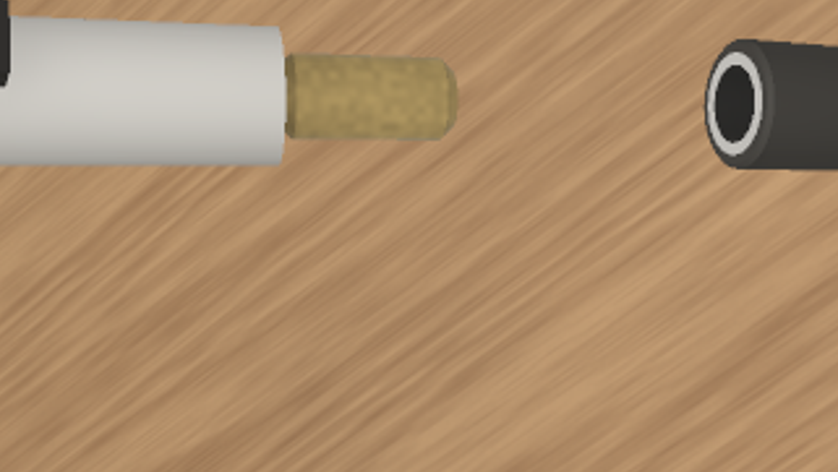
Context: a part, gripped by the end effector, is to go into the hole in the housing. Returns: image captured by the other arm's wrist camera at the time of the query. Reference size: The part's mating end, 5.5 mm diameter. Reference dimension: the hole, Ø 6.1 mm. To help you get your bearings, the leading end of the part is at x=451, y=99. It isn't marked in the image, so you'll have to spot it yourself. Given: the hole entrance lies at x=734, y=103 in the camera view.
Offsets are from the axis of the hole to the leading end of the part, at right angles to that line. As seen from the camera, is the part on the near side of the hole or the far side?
near
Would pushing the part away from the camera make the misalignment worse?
No
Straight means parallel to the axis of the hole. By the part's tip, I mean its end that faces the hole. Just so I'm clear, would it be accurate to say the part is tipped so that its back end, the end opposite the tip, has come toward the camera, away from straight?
No
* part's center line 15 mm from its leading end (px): x=209, y=94
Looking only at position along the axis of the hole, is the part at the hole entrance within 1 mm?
no
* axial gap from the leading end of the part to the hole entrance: 24.1 mm
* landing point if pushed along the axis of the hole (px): x=756, y=113
